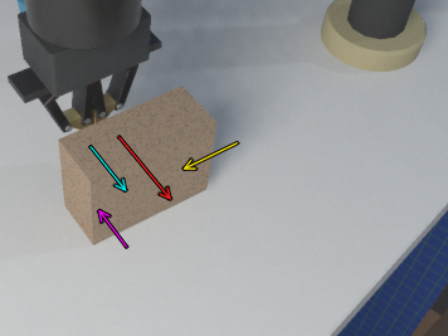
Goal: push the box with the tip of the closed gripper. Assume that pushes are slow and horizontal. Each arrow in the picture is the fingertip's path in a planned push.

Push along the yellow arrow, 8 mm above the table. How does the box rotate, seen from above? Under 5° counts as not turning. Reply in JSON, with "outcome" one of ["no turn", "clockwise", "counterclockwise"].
{"outcome": "no turn"}
